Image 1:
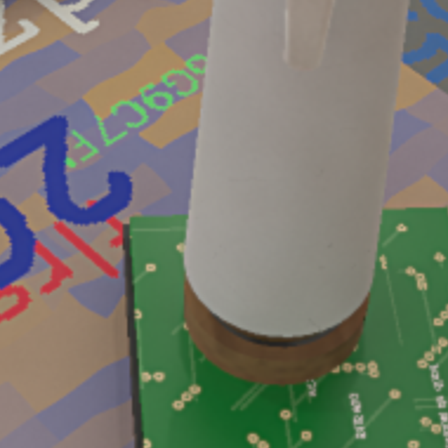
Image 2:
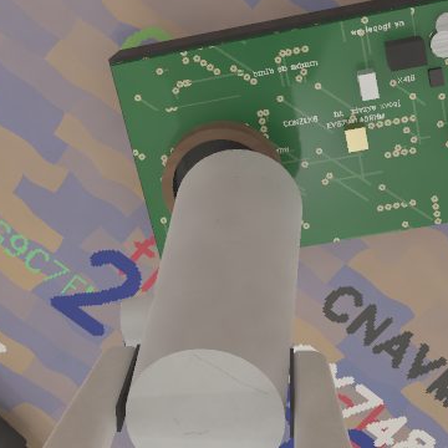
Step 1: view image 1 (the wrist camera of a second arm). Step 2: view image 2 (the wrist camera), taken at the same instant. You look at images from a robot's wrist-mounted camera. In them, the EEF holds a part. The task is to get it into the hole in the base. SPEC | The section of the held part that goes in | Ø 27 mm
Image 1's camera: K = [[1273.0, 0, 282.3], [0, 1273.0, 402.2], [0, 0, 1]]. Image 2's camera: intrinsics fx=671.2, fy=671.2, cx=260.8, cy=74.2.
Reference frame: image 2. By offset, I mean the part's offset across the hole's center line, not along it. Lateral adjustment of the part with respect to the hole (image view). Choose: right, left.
Left

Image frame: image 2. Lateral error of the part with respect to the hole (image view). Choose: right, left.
Right
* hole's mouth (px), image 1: [277, 285]
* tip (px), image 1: [276, 283]
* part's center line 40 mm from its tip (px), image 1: [297, 115]
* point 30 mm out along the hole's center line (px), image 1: [292, 170]
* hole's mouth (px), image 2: [222, 187]
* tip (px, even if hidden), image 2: [240, 199]
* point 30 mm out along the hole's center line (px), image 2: [210, 238]
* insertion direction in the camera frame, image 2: [0.04, -0.23, 0.97]
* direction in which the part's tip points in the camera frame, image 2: [0.04, -0.24, 0.97]
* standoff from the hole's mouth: 7 mm
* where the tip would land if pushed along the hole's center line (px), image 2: [242, 188]
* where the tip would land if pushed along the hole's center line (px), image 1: [273, 308]
